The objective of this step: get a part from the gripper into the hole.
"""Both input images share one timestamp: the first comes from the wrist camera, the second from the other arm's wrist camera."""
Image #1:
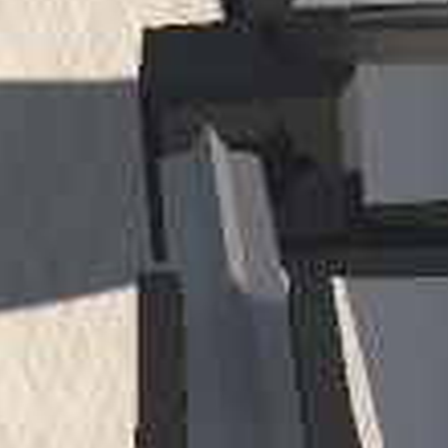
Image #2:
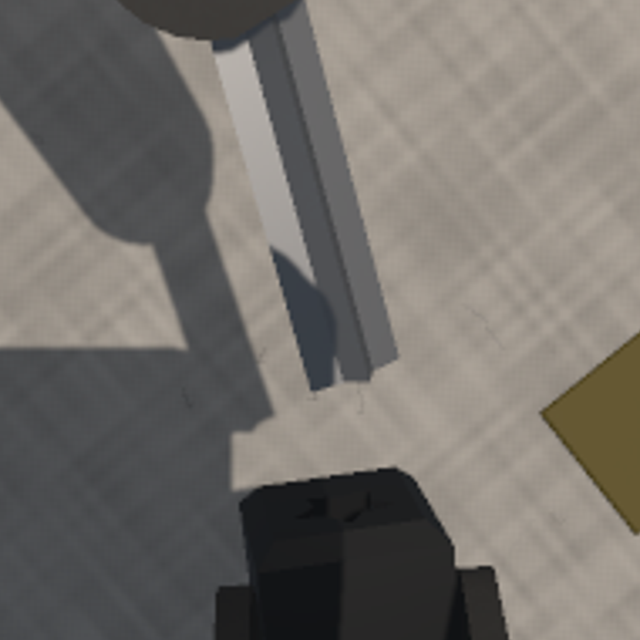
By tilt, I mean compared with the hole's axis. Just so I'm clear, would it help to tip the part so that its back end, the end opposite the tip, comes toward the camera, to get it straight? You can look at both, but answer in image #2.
No
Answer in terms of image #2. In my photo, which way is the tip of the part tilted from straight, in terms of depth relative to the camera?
Away from the camera
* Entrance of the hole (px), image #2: [343, 506]
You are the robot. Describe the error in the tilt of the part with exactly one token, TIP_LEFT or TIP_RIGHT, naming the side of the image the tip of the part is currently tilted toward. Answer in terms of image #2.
TIP_RIGHT
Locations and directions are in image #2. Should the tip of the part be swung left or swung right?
It should be swung left.
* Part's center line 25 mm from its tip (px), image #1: [223, 278]
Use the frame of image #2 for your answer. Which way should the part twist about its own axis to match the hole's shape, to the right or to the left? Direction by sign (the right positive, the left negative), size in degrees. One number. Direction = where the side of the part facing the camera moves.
-15
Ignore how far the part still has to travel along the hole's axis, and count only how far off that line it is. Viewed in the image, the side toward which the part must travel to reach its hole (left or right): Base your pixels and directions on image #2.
Left
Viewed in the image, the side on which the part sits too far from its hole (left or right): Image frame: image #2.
Right
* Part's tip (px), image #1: [209, 172]
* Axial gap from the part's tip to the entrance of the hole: 11.7 mm
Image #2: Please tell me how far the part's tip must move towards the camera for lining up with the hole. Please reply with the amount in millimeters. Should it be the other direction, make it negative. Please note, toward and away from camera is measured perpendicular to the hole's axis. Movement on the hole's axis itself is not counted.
6.5
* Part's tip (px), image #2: [349, 373]
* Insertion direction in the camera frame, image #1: [0.02, -0.33, 0.94]
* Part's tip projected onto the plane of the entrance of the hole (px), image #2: [361, 484]
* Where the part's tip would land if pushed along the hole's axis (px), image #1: [207, 147]
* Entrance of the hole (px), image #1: [269, 167]
